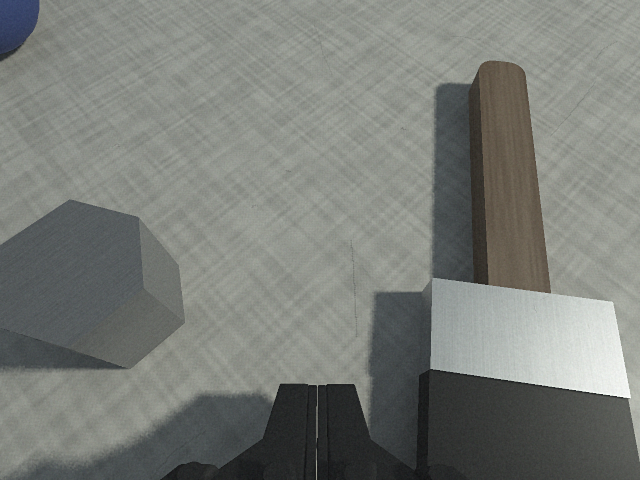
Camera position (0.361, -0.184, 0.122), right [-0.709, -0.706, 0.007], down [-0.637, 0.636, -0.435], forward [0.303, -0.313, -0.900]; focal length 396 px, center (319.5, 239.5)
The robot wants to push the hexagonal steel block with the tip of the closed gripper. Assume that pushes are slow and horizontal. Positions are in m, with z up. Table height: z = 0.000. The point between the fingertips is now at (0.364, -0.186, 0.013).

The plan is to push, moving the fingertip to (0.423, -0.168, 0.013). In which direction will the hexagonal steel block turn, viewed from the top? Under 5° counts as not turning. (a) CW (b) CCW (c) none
c

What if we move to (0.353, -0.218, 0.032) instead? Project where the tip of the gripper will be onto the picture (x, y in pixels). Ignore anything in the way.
(449, 339)
